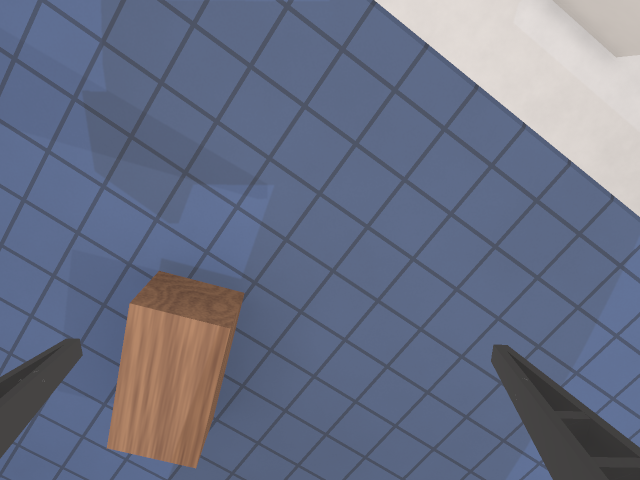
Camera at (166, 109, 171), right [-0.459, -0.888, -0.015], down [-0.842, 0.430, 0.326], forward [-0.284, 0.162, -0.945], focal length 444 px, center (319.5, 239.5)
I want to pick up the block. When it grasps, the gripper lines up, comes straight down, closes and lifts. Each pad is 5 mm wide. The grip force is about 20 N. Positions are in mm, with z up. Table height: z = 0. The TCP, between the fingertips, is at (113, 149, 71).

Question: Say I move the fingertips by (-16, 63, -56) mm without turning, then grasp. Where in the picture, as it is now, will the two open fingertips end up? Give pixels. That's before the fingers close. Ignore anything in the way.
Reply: (54, 361) and (312, 365)

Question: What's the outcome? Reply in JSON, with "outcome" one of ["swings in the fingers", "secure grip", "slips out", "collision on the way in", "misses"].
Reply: {"outcome": "secure grip"}
